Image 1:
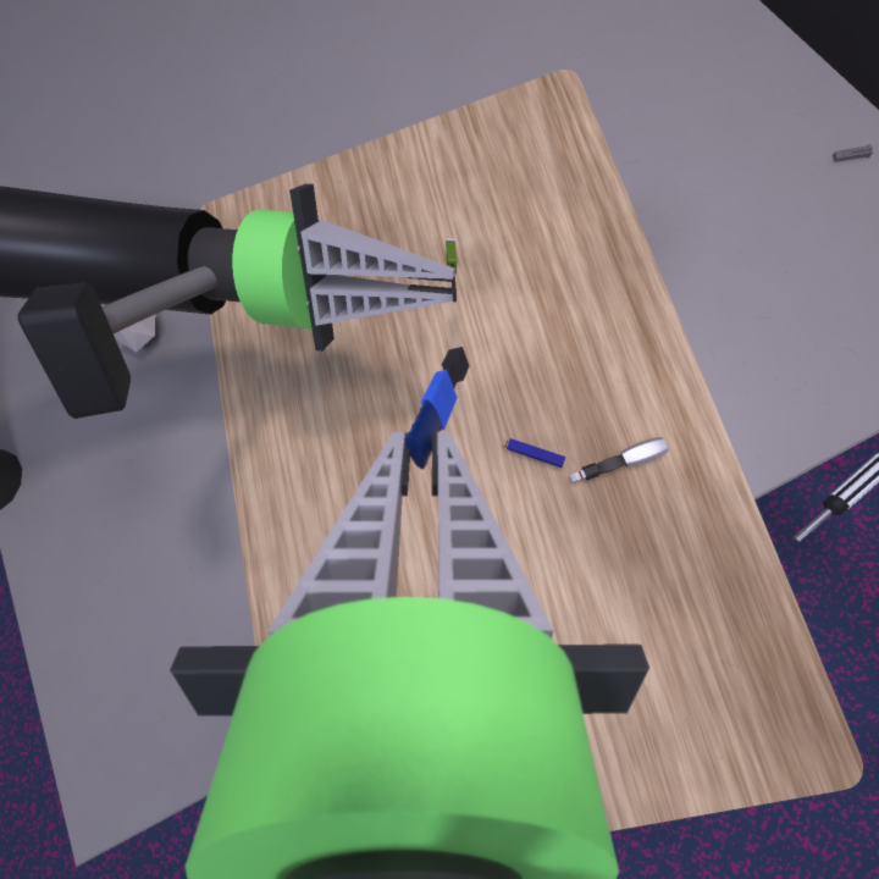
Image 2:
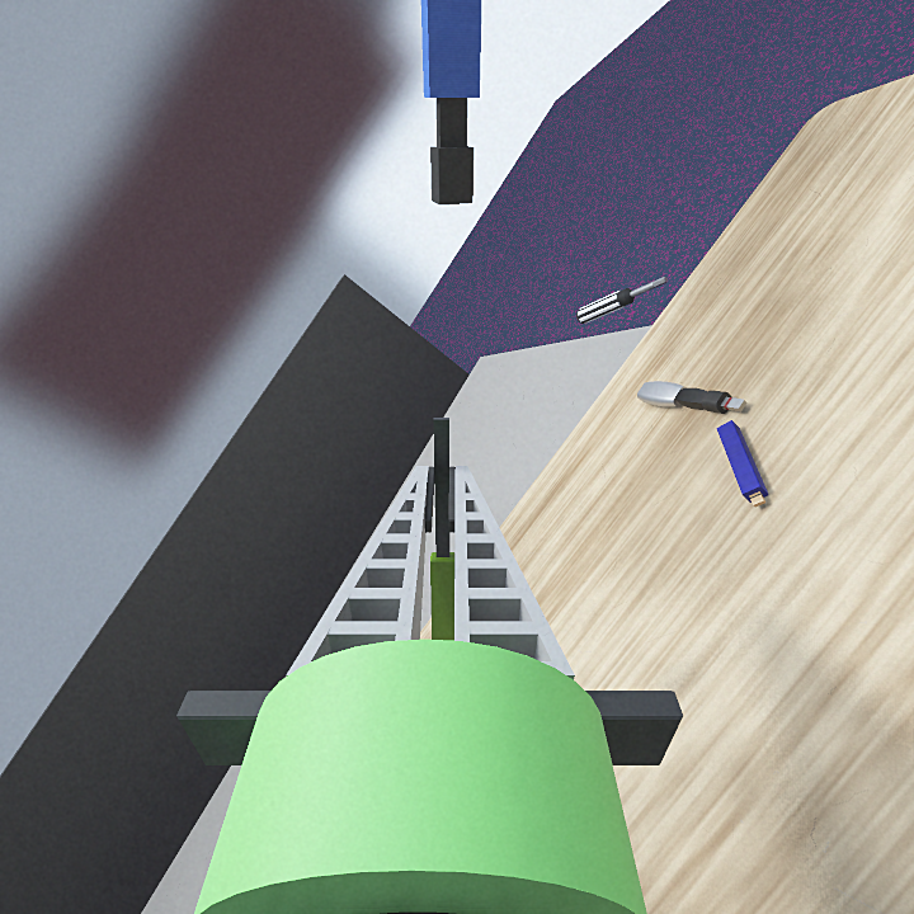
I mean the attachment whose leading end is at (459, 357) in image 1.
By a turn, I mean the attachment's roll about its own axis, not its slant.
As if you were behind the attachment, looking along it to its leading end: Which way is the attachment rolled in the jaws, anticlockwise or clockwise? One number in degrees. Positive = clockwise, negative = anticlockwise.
-21
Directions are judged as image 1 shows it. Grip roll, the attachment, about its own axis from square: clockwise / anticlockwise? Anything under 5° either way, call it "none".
anticlockwise
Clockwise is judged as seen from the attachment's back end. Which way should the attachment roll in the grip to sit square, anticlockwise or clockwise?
clockwise
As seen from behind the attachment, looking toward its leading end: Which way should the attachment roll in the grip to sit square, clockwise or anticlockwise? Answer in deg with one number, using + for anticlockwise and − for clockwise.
-21
